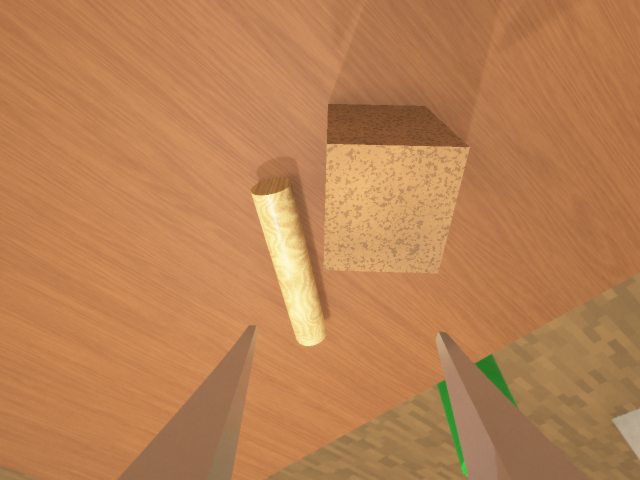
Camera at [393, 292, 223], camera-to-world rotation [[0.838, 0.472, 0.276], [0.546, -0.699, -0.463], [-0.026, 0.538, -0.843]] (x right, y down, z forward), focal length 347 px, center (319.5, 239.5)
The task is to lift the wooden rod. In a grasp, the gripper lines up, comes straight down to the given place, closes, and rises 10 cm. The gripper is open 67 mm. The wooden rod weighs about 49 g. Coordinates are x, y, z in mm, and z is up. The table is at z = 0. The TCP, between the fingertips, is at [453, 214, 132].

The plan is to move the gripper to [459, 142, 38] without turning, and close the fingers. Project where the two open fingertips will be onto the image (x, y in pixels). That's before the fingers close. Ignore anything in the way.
[242, 290] and [337, 293]

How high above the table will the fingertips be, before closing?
38 mm

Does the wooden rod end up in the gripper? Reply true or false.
false
